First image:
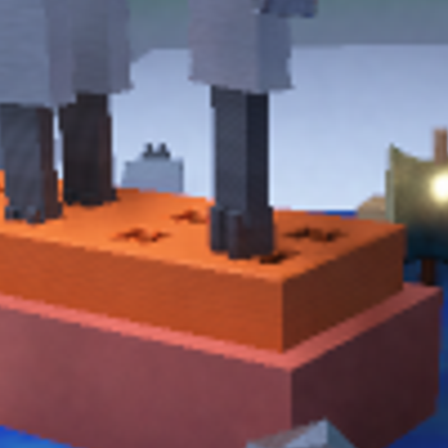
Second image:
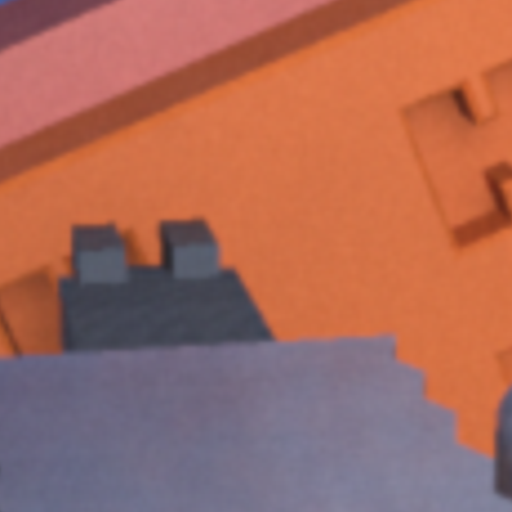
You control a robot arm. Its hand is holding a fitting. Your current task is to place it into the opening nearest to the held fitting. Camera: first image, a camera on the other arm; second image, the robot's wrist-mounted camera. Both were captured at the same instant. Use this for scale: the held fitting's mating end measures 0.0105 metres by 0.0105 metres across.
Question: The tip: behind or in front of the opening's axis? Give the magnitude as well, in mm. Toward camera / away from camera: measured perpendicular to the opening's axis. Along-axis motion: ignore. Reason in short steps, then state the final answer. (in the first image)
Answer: The first image: tip at (241, 252), opening at (265, 254)
The second image: tip at (139, 286), opening at (89, 335)
Let g be the gap along the axis, d the offset away from the first image's camera, and s the offset to the right in the first image
s ≈ -5.4 mm
In the first image it looks 0.5 mm out along the axis: 0.97 g + 0.26 d = 0.5
In the second image it looks 4.8 mm across the axis (right is positive): 0.68 d - 0.73 s = 4.8
Solving: g = 0.2 mm, d = 1.3 mm
Answer: behind, 1.3 mm
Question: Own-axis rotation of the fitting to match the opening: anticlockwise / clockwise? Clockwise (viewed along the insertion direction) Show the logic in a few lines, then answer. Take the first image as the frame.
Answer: Across its tip, its midline runs from (223, 256) to (260, 249)
Matched to the opening, that would run from (228, 257) to (254, 247)
So it's rolled about 21° clockwise
Answer: anticlockwise
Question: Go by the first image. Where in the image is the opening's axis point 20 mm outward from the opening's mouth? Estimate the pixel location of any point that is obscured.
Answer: (265, 164)
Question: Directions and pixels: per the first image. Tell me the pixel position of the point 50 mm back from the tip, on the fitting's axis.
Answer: (238, 18)
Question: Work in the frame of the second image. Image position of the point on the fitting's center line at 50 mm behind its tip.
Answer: (212, 472)
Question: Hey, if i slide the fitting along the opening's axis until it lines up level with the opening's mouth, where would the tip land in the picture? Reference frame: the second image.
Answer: (139, 286)
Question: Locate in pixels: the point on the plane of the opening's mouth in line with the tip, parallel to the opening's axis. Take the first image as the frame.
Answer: (241, 253)
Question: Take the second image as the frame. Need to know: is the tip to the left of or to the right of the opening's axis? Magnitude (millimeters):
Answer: right, 4.0 mm
